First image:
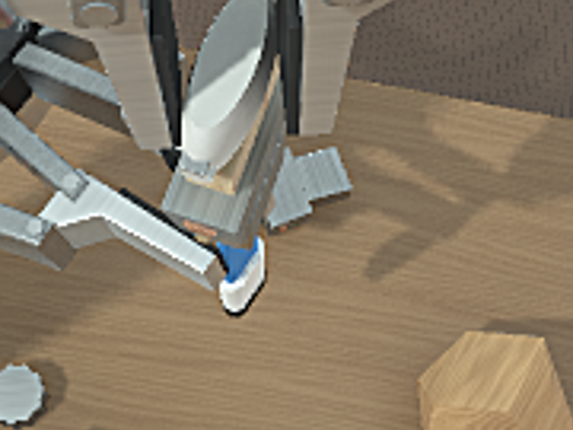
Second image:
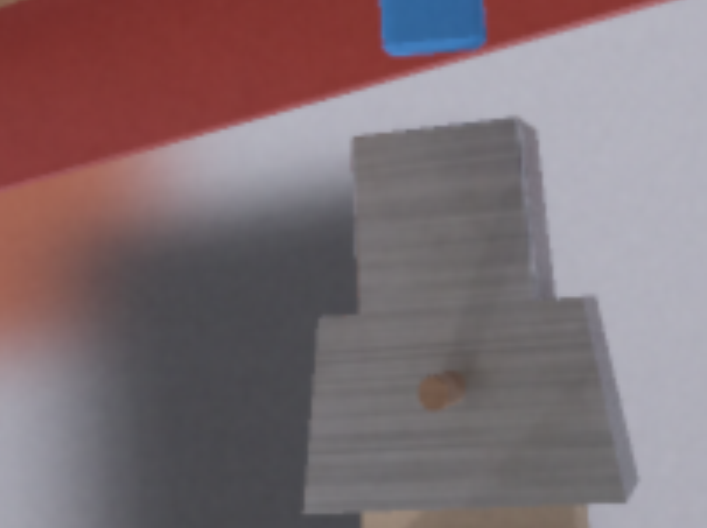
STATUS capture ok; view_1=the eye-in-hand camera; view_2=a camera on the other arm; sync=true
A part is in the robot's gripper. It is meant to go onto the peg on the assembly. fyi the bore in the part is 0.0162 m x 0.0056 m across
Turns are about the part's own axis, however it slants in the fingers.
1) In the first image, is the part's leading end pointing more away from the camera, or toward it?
Away
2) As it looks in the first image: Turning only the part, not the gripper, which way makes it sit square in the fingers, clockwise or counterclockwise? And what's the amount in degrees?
Counterclockwise, 24.5 degrees
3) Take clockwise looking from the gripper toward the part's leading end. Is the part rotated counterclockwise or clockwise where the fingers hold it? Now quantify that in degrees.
Clockwise, 24.5 degrees
